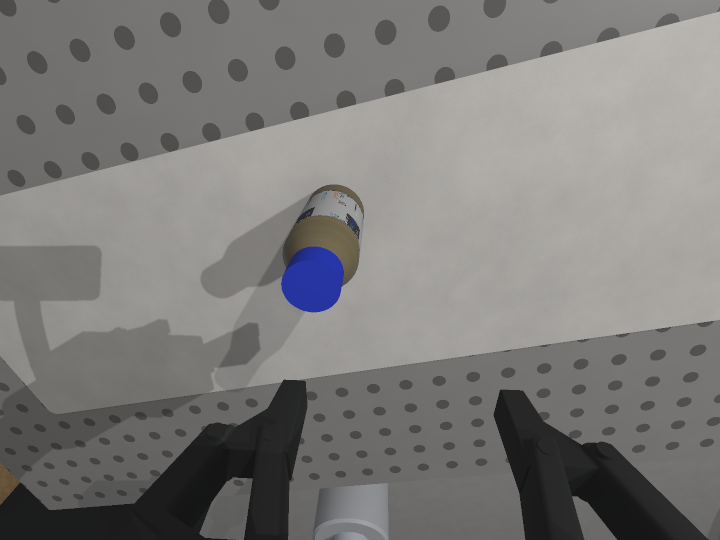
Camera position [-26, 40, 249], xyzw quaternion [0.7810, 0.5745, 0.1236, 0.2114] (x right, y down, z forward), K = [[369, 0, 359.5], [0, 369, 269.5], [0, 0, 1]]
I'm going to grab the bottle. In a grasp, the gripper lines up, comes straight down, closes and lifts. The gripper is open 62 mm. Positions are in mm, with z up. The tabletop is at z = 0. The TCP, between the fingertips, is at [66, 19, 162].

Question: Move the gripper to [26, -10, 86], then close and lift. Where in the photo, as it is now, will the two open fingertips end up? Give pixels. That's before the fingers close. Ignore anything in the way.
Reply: [247, 226] and [376, 230]

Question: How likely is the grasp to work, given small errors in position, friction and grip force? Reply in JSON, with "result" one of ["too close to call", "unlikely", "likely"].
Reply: {"result": "unlikely"}
